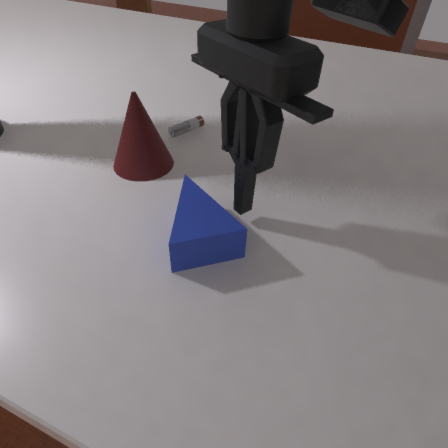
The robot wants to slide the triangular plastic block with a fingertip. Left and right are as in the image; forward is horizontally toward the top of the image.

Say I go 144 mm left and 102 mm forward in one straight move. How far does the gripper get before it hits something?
About 112 mm
